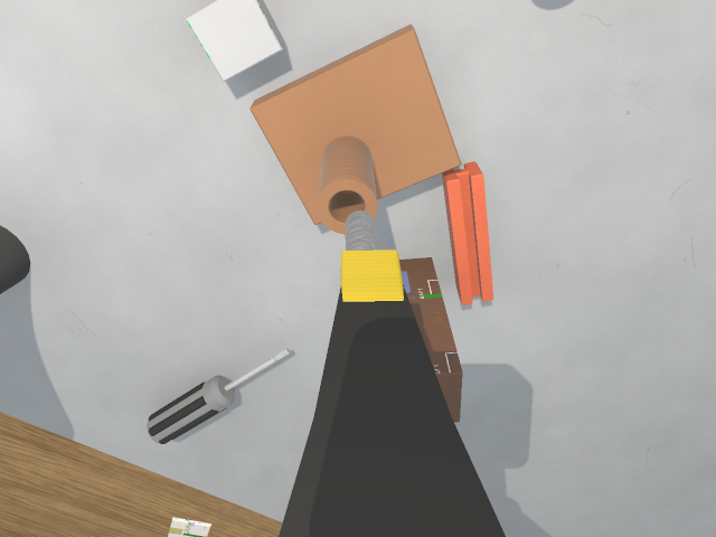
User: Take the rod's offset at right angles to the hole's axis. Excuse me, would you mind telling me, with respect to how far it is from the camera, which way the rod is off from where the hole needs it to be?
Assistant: Too far from the camera

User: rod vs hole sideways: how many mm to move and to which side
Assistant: 4.4 mm, left

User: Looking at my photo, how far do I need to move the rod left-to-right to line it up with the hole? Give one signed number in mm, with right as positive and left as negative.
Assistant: -4.4 mm

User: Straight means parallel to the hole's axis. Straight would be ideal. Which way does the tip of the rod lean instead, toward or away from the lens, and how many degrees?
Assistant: Away from the lens, 4°

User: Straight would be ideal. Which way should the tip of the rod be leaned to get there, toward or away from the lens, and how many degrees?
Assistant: Toward the lens, 4°
